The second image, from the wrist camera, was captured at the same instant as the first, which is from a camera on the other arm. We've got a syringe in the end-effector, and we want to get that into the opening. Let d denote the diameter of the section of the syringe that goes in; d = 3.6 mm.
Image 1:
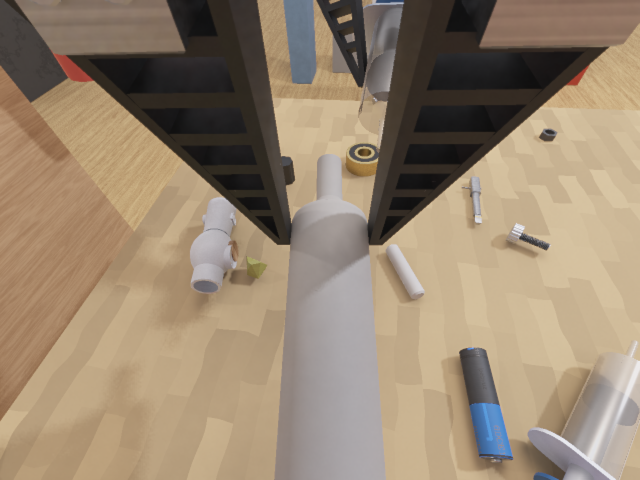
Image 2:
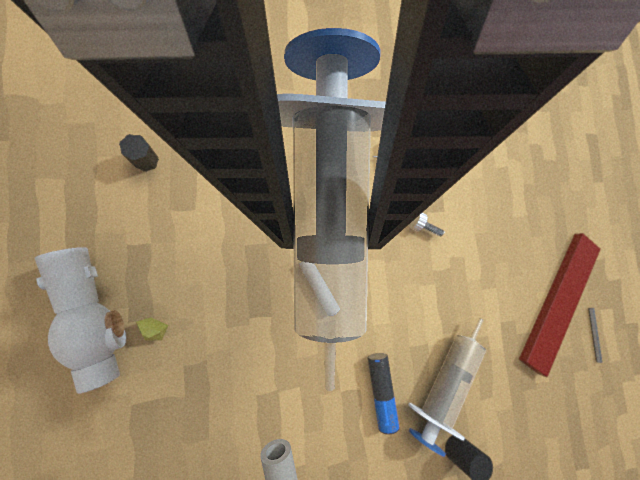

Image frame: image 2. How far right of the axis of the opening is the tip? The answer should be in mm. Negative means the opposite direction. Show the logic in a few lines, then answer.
Tip at (329, 388), opening at (275, 451)
Gap along the axis ≈ 9.7 mm
Pushed straight in, it lands at (334, 416)
Its miss has a component of 64.7 px right
Scale that way ≈ 3.45 px/mm
Offset = 64.7 / 3.45 = 18.8 mm
So: +18.8
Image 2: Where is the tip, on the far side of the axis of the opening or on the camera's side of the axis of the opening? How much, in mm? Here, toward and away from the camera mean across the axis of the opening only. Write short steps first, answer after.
Image 2: tip at (329, 388), opening at (275, 451)
Image 1: tip at (380, 150), opening at (329, 162)
Let g be the gap along the axis, d the offset away from image 2's camera, and s the offset to the right in image 2
s ≈ 18.8 mm
In image 2 it looks 10.1 mm out along the axis: 0.76 g + 0.64 d - 0.08 s = 10.1
In image 1 it looks 4.3 mm out along the axis: 0.73 g - 0.68 d + 0.09 s = 4.3
Solving: g = 9.7 mm, d = 6.6 mm
So: far side, 6.6 mm
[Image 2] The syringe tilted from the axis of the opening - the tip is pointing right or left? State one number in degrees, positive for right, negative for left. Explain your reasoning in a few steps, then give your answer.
Tip at (329, 388)
50 mm back along its center line: (330, 225)
If it were straight, that would be at (301, 228)
The difference has a component of 29.7 px right
At about 3.44 px/mm, that's 29.7 / 3.44 = 8.6 mm
Its back end leans asin(8.6 / 50) = 10° that way, so its tip points left
So: -10
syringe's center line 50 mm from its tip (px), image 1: (390, 68)
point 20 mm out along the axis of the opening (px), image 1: (329, 123)
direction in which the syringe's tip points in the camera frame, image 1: [-0.18, 0.88, -0.45]
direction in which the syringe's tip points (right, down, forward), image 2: [0.00, 0.99, 0.11]
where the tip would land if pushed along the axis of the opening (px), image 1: (382, 169)
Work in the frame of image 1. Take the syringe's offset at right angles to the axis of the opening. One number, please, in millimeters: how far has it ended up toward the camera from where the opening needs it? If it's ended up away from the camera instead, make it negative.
-6.3 mm
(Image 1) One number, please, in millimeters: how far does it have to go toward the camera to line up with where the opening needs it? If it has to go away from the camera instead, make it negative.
+6.3 mm
